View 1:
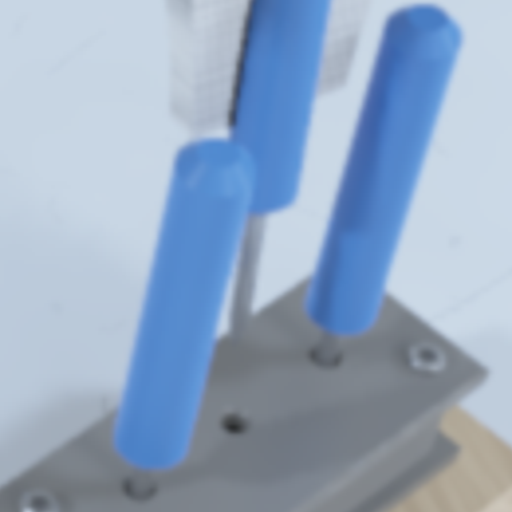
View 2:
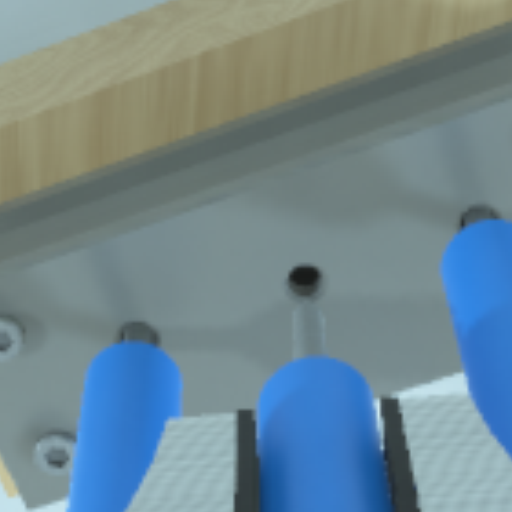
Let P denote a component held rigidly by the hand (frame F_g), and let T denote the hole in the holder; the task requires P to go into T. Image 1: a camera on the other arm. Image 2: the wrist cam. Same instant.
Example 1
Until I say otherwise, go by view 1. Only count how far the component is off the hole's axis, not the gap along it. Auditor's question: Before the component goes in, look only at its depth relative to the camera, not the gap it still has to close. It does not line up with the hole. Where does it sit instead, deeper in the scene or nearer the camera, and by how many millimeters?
Deeper in the scene, 2.2 mm
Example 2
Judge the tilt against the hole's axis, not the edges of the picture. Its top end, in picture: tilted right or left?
left
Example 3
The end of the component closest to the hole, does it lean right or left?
It leans right.
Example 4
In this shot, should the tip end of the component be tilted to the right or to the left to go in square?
It should be tilted to the left.
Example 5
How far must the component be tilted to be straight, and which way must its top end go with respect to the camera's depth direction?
5 degrees, top end toward the camera
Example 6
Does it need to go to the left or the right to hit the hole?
right
